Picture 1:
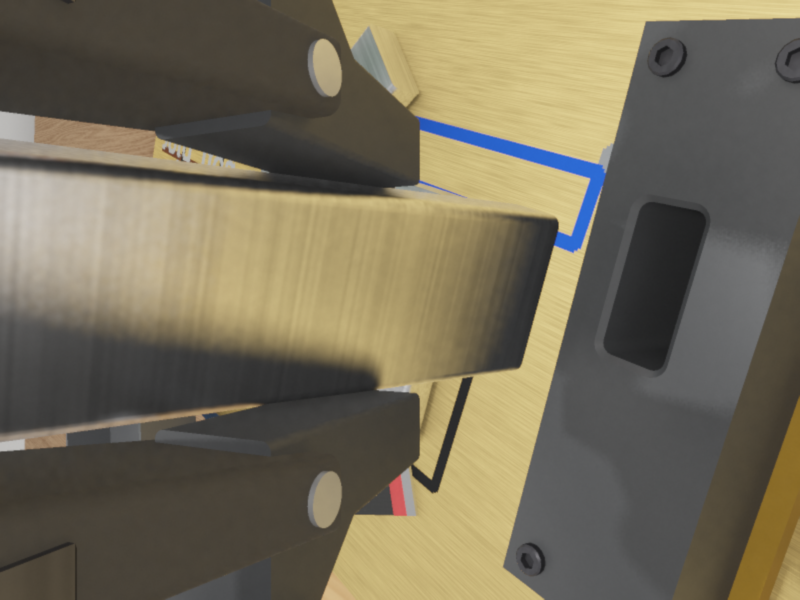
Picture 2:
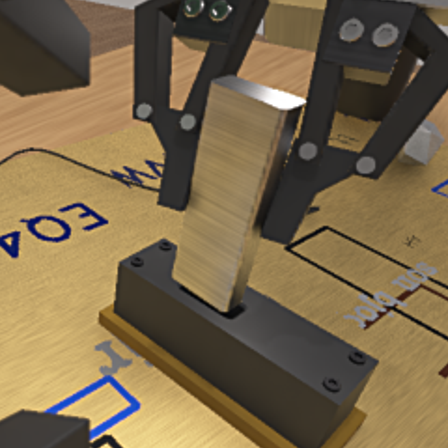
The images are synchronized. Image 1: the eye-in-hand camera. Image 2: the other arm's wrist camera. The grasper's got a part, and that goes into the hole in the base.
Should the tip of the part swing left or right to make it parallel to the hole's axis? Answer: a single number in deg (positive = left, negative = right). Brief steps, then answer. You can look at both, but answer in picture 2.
Tip at (205, 288)
50 mm back along its center line: (238, 160)
If it were straight, that would be at (236, 158)
The difference has a component of 2.3 px right
At about 3.47 px/mm, that's 2.3 / 3.47 = 0.7 mm
Its rear end leans asin(0.7 / 50) = 1° that way, so its tip points left
Answer: -1
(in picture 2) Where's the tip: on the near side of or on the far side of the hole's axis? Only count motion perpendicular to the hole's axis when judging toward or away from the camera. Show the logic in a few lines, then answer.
Picture 2: tip at (205, 288), hole at (211, 296)
Picture 1: tip at (513, 287), hole at (648, 286)
Let g be the gap along the axis, d the offset away from picture 2's camera, and s the offset to the right in picture 2
s ≈ -2.8 mm
In picture 2 it looks 2.3 mm out along the axis: 0.79 g + 0.61 d + 0.01 s = 2.3
In picture 1 it looks 19.6 mm out along the axis: 0.45 g - 0.86 d - 0.22 s = 19.6
Solving: g = 14.2 mm, d = -14.6 mm
Answer: Near side
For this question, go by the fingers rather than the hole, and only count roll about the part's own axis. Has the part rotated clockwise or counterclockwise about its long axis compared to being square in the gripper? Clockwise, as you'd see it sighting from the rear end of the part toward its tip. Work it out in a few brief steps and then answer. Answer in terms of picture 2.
Across its tip, its midline runs from (179, 270) to (234, 307)
Square in the fingers, that would run from (173, 275) to (239, 301)
So it's rolled about 19° clockwise
Answer: Clockwise
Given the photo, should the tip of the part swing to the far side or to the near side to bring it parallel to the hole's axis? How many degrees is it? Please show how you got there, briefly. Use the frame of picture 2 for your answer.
If it were straight, the part would be seen about 53° from end-on
It's seen about 52° from end-on
Its rear end leans 53 - 52 = 1° to the near side, so its tip points to the far side
Answer: 1° to the near side
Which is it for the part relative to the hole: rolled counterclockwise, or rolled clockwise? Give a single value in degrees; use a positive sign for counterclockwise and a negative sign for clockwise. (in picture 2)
-2
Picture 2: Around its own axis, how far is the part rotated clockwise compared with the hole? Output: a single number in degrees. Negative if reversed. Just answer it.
+2
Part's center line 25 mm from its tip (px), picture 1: (391, 288)
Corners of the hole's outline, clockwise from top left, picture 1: (639, 198), (706, 212), (657, 375), (597, 350)
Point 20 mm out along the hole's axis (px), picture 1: (575, 283)
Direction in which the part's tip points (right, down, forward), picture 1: [0.75, -0.02, 0.66]
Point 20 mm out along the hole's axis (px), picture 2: (222, 254)
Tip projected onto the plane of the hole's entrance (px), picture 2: (198, 317)
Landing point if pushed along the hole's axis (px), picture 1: (565, 288)
